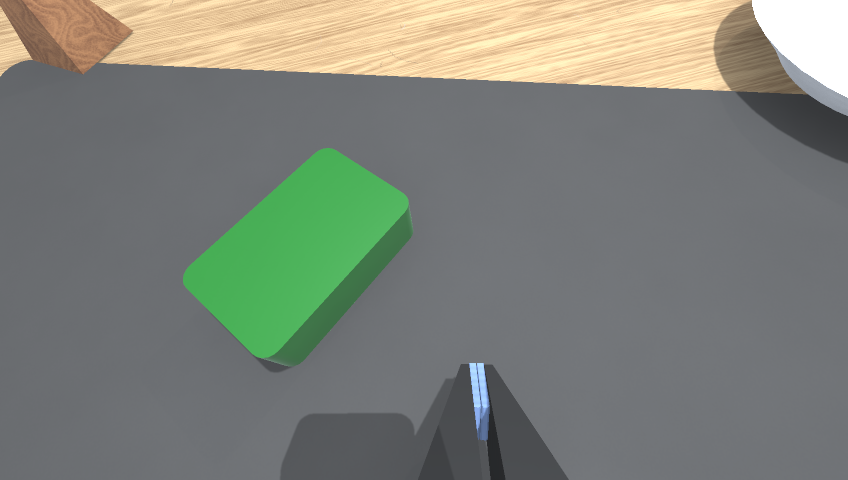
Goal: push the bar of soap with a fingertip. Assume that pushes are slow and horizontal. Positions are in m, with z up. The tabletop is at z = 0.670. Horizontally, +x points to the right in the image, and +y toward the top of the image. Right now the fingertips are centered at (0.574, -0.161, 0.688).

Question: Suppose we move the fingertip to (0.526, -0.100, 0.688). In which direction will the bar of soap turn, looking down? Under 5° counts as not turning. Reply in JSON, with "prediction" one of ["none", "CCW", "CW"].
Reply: {"prediction": "CCW"}

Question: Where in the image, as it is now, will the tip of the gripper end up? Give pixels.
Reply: (349, 223)

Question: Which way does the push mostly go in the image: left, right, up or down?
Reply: up
